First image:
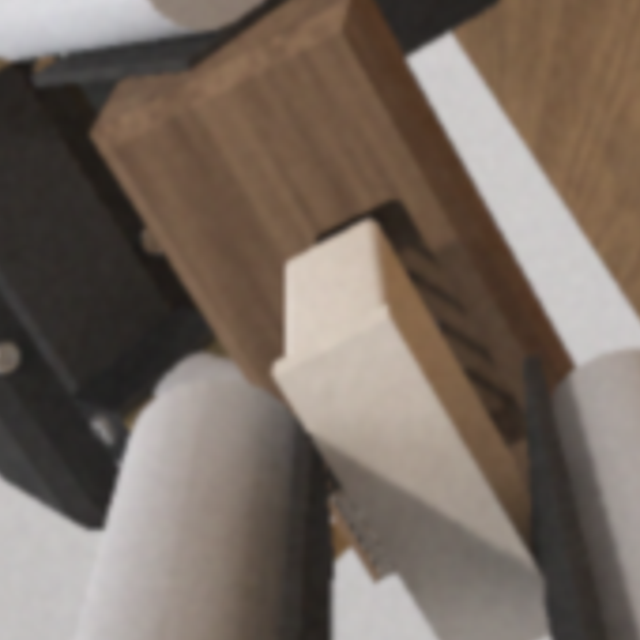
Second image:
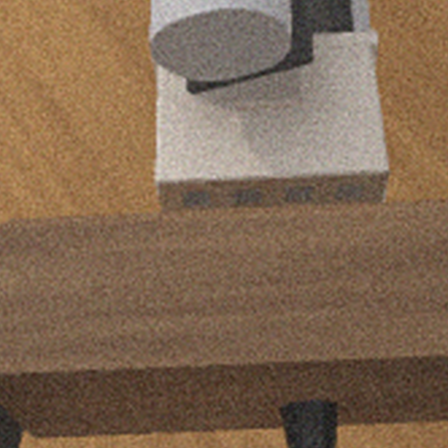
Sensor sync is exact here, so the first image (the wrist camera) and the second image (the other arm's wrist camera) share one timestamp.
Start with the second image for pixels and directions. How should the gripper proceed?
Swing the gripped item's tail end 4° toward the viewer, pivoting on its leading end. Shift the gripped item 2.5 mm to the right and 1.2 mm away from the viewer. Then slide it straight in.

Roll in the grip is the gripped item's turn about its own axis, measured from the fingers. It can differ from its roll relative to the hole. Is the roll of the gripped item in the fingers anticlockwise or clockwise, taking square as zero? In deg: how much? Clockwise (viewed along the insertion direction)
anticlockwise, 24°
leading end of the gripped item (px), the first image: [403, 367]
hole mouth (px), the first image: [425, 338]
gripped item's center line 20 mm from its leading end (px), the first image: [426, 503]
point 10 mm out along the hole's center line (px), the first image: [429, 397]
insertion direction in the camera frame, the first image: [0.00, -0.29, 0.96]
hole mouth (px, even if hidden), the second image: [298, 262]
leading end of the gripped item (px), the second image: [272, 195]
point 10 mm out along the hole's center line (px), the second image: [293, 183]
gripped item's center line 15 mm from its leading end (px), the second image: [266, 91]
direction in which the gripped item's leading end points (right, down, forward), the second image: [0.03, 0.79, -0.61]
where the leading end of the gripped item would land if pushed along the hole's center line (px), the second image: [276, 260]
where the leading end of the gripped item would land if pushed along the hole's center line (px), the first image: [401, 321]

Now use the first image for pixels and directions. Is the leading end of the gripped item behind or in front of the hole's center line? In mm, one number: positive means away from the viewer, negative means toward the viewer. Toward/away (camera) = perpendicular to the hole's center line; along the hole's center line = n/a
-1.8

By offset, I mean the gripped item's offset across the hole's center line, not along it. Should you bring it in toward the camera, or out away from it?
Out away from it
